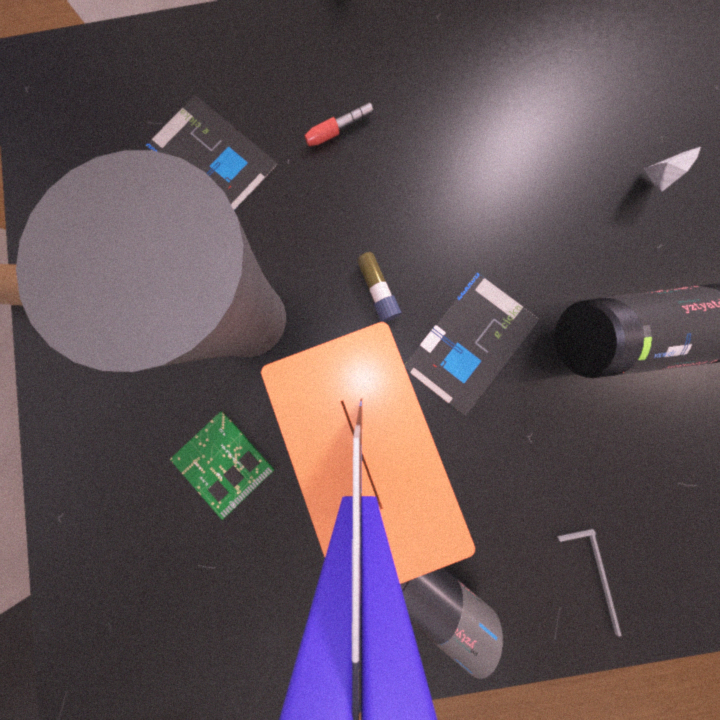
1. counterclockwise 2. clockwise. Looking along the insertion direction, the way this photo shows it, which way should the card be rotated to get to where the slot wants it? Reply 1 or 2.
1
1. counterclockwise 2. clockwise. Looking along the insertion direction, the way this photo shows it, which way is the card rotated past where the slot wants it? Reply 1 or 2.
2
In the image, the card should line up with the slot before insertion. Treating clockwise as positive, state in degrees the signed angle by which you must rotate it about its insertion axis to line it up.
-21°
